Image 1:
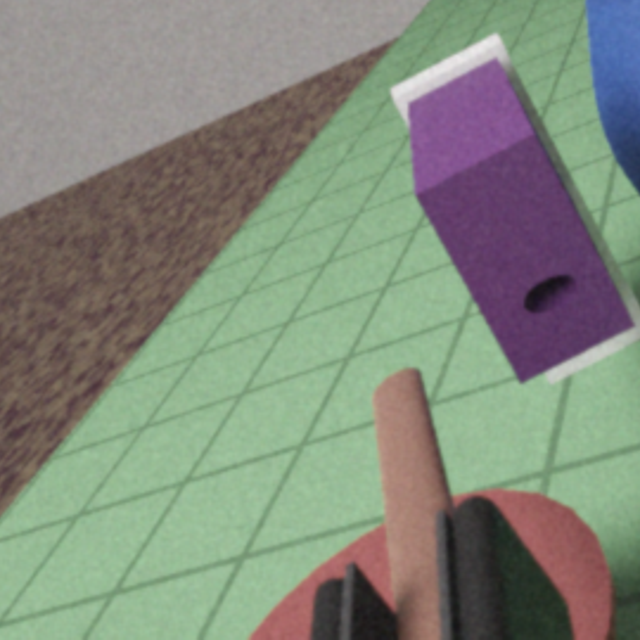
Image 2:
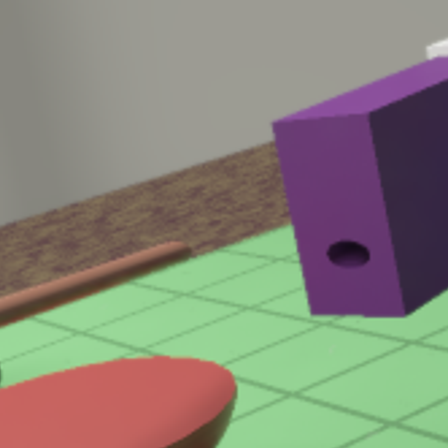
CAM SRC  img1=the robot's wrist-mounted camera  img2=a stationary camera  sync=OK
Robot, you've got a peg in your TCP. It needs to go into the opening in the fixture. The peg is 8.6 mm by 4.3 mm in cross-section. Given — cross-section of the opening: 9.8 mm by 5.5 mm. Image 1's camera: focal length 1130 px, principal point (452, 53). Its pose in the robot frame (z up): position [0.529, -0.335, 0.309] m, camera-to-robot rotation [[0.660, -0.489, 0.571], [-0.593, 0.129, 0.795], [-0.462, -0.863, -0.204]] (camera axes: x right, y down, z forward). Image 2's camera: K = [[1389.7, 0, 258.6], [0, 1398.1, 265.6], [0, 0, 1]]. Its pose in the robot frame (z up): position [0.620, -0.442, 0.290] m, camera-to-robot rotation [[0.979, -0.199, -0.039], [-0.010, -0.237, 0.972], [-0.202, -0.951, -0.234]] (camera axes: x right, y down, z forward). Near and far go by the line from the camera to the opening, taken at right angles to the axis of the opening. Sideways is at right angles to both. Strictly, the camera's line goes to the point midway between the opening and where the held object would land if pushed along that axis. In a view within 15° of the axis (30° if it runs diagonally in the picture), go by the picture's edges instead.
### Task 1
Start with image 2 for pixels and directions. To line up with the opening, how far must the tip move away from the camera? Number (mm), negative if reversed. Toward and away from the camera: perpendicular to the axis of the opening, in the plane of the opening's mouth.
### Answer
-21.8
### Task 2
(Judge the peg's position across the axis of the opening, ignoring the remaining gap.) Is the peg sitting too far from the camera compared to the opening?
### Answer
Yes
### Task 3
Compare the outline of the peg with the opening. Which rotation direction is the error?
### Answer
Counterclockwise
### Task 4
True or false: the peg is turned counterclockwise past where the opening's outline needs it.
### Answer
True
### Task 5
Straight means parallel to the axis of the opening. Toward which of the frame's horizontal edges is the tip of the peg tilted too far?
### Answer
Toward the bottom edge
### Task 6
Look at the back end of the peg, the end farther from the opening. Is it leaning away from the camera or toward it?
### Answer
Toward it
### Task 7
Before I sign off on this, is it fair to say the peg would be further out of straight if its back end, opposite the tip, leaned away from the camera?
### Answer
No
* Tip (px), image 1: (397, 387)
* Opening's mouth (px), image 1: (550, 294)
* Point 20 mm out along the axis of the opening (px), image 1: (569, 348)
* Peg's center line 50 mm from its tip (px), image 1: (426, 551)
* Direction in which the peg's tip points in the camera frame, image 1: [-0.11, -0.05, 0.99]
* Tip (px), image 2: (173, 253)
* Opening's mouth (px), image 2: (348, 254)
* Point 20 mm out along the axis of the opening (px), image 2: (285, 289)
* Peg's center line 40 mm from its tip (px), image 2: (32, 302)
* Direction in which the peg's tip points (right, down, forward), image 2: [0.52, -0.20, 0.83]
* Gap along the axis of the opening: 19.2 mm
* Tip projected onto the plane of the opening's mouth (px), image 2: (236, 223)
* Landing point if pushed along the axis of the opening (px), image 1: (395, 330)
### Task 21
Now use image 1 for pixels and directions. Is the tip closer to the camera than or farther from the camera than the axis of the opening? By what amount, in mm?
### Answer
Farther, 1.4 mm
